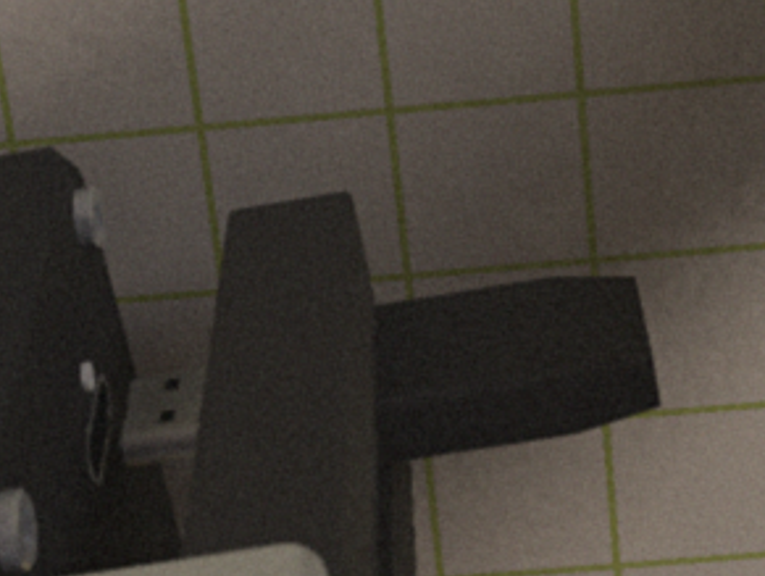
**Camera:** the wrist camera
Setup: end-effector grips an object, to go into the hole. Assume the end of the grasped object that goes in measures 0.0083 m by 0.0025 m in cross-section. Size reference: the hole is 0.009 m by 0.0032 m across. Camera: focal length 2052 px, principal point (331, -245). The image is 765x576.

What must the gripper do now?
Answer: It's lined up and straight, so slide it straight in.
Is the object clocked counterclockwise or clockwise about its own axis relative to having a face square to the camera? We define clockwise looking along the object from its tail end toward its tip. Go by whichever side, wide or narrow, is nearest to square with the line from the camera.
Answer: Counterclockwise
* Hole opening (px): (99, 428)
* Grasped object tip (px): (128, 422)
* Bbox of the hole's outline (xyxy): [88, 381, 109, 478]
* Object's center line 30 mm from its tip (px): (543, 356)
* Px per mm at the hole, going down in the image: 14.7
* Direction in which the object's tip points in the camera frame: [-0.98, 0.18, 0.08]
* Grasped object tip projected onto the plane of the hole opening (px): (99, 426)
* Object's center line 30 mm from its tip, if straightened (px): (543, 355)
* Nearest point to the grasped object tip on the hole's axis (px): (127, 424)
